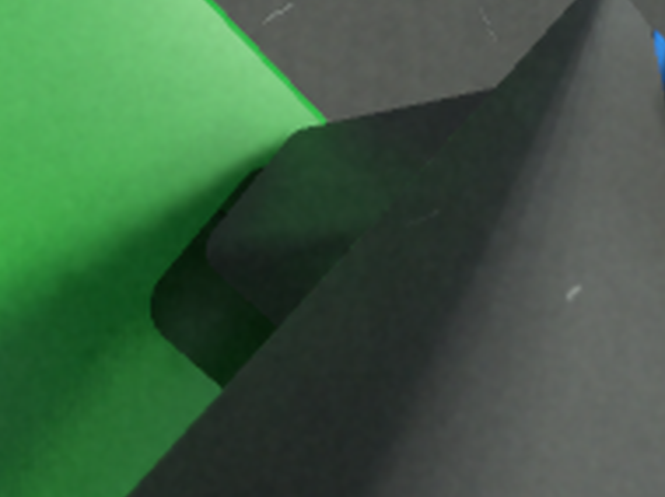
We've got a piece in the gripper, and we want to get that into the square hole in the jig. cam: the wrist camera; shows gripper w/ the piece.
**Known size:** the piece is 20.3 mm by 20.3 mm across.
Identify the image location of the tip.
[315, 242]
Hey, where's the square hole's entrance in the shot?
[276, 296]
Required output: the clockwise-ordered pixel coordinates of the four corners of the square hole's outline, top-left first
[267, 150], [400, 284], [286, 445], [132, 310]
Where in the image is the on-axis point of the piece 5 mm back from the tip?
[338, 240]
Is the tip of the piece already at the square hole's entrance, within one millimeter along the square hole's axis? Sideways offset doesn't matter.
yes
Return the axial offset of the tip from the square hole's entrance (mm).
0.3
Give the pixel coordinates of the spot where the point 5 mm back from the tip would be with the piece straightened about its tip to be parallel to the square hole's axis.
[339, 239]
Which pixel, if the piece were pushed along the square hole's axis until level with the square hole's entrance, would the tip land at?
[313, 242]
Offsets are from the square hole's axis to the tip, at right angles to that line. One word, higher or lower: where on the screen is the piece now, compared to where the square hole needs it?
higher
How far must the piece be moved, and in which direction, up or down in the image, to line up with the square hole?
5.6 mm down
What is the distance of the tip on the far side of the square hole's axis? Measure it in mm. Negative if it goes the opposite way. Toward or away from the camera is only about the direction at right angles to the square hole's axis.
5.1
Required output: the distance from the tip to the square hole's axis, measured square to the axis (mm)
7.6
